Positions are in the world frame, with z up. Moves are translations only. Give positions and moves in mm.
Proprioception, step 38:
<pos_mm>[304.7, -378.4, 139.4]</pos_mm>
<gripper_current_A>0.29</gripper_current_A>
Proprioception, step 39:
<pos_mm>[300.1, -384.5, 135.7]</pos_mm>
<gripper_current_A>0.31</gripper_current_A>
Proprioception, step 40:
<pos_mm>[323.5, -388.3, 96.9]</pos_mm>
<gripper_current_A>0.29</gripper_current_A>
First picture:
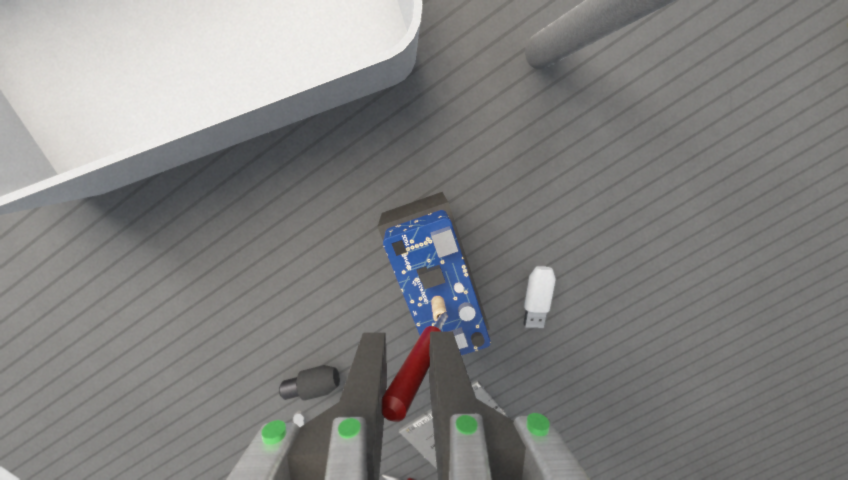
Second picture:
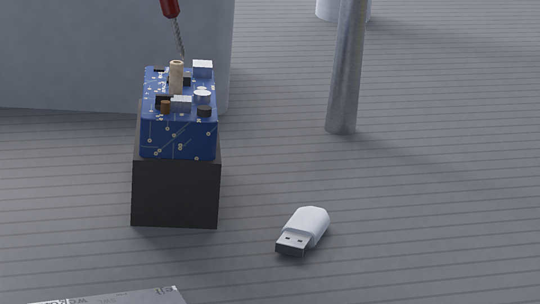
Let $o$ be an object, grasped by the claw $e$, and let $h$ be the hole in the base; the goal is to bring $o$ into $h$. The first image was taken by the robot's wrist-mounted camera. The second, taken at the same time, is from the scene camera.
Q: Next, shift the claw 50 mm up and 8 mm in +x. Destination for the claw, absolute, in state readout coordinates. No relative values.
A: [331.5, -388.3, 146.9]

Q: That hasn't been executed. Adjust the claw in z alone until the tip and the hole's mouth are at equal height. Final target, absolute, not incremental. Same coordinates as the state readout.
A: [323.5, -388.3, 96.7]

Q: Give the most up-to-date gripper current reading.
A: 0.29 A
